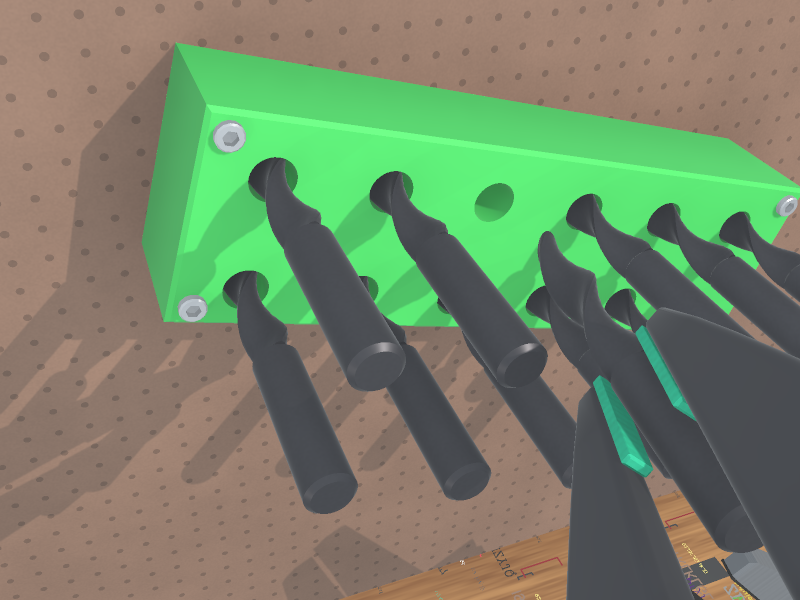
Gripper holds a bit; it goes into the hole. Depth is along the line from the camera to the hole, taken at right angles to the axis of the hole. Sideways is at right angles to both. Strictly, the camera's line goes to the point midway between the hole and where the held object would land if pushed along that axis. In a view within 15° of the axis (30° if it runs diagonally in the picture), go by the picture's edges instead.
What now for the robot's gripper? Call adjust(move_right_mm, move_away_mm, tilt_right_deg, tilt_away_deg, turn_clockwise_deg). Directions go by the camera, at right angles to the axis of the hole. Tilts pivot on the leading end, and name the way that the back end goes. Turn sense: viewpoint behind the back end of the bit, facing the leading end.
adjust(-1.5, 0.5, 4, 13, 0)
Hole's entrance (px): x=494, y=202
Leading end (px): x=547, y=250
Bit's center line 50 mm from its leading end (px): x=639, y=377
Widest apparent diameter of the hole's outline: 45 px
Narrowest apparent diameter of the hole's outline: 33 px
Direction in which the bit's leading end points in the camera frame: [-0.19, -0.50, 0.84]
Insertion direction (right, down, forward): [-0.37, -0.57, 0.73]
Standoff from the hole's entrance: 25 mm
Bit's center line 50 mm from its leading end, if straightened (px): x=680, y=393
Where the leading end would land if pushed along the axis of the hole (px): x=497, y=197
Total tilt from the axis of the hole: 13°
